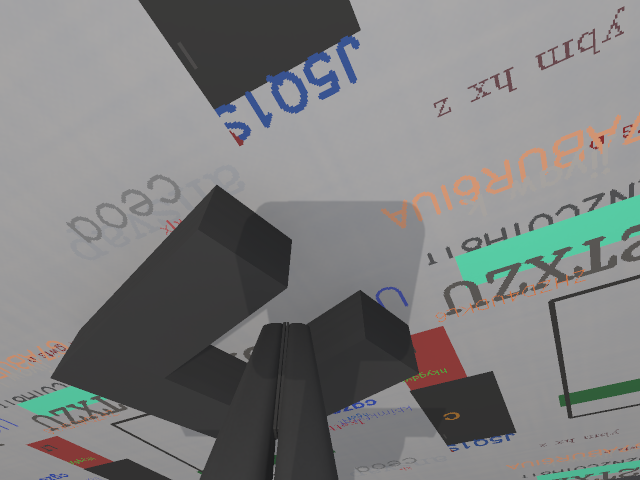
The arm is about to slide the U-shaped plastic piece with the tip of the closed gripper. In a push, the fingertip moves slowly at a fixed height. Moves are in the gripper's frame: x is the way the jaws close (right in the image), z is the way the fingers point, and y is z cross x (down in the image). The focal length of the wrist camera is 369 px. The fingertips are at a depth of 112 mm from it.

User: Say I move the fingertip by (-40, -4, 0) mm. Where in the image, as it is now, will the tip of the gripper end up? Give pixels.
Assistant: (149, 318)

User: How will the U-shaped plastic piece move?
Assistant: It slides, and turns counterclockwise by about 25° (seen from above).

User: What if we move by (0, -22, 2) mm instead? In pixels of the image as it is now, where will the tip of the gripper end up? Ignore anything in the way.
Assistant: (283, 270)
